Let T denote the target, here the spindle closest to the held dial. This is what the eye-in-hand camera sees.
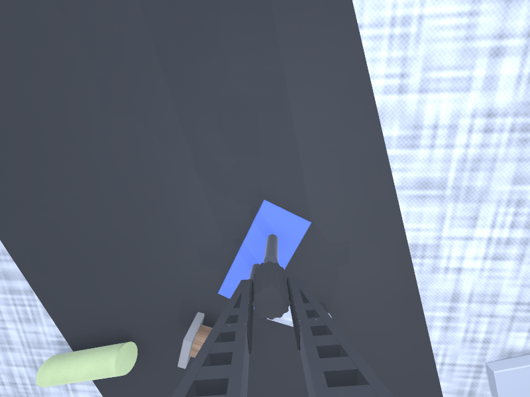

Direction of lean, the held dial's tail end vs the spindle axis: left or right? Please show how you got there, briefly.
Leading end at [269, 275]
10 mm back along its center line: [270, 289]
If it were straight, that would be at [268, 289]
The difference has a component of 2.0 px right
At about 2.28 px/mm, that's 2.0 / 2.28 = 0.9 mm
Its tail end leans asin(0.9 / 10) = 5° that way, so its leading end points left
Answer: right

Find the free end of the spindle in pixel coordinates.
[270, 261]

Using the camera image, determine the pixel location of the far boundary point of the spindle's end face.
[270, 267]

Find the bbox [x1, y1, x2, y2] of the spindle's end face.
[264, 255, 277, 267]

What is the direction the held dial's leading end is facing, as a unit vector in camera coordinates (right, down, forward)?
[-0.02, -0.23, 0.97]

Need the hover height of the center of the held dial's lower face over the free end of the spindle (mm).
15.6

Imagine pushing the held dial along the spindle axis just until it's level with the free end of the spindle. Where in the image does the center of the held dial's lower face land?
[270, 258]

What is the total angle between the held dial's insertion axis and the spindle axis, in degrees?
5
